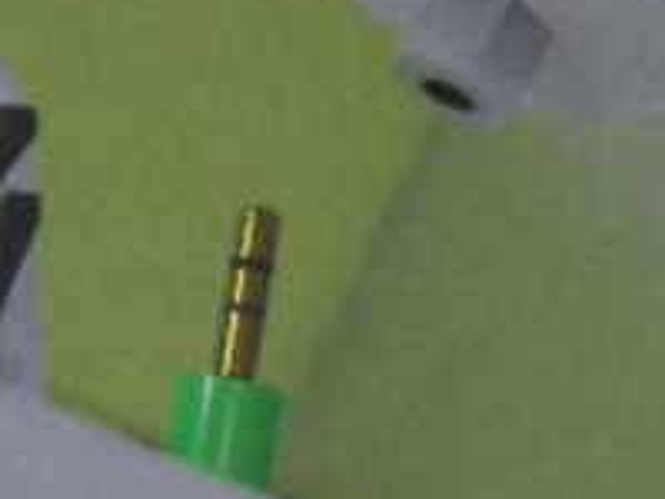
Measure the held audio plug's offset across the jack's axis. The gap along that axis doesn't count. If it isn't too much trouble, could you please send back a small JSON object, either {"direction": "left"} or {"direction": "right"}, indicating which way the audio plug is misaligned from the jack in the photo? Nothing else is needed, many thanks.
{"direction": "left"}
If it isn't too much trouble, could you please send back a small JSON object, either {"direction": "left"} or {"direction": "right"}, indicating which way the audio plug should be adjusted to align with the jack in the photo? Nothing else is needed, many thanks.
{"direction": "right"}
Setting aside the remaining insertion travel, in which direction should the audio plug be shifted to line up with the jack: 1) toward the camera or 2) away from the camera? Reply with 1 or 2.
1
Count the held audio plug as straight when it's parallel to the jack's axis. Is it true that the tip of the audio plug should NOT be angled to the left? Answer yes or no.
yes
